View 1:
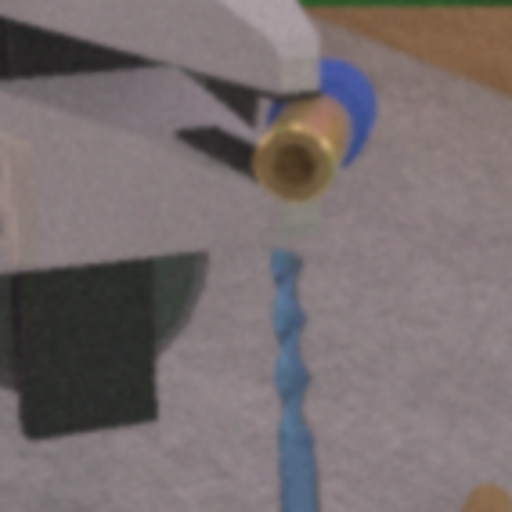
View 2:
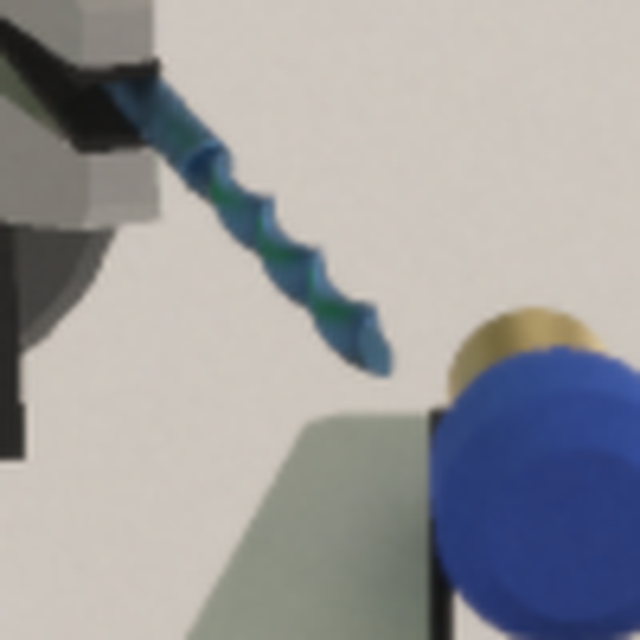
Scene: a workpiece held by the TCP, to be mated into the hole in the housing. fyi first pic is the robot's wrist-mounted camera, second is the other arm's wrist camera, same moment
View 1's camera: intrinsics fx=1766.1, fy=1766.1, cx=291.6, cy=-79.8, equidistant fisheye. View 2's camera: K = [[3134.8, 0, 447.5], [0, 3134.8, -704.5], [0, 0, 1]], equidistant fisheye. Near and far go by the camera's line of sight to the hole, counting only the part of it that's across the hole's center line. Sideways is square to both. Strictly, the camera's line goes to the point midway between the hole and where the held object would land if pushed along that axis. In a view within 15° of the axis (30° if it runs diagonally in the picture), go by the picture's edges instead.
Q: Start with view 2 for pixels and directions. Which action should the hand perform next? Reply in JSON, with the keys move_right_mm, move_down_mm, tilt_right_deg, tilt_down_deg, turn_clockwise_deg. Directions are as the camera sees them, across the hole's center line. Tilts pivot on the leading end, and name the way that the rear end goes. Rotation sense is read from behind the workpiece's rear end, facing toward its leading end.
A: {"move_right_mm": 7.2, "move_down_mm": 0.3, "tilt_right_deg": 19, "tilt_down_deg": 10, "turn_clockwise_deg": 0}
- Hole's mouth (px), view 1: [294, 165]
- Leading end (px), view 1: [287, 256]
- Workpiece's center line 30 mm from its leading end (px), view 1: [298, 472]
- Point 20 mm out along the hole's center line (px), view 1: [258, 227]
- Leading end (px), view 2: [376, 352]
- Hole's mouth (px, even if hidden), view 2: [531, 388]
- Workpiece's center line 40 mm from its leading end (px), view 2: [153, 107]
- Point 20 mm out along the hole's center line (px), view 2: [504, 305]
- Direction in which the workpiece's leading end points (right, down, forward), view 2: [0.36, 0.07, -0.93]
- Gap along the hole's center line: 7 mm
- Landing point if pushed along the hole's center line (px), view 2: [380, 384]
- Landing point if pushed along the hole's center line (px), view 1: [298, 233]
